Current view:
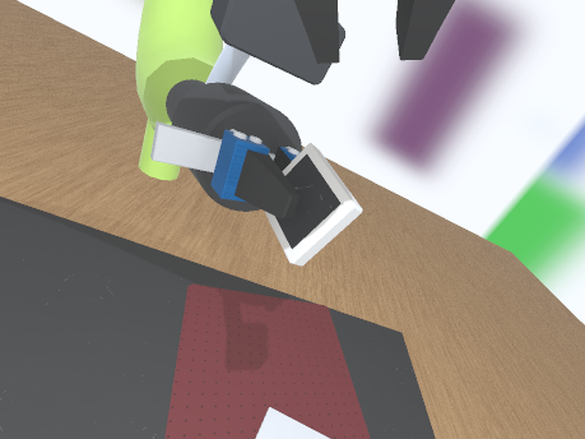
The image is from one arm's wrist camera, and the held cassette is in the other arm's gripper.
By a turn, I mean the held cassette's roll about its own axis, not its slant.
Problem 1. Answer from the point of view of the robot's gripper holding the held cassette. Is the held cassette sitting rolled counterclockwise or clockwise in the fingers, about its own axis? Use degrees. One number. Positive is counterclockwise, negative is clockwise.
18
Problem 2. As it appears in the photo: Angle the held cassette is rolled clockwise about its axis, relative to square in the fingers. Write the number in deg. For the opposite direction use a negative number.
18
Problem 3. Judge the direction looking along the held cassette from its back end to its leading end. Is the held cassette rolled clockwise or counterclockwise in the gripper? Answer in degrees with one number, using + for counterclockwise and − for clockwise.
18
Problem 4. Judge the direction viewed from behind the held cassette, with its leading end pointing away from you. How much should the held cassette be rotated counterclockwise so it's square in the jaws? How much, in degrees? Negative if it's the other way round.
-18
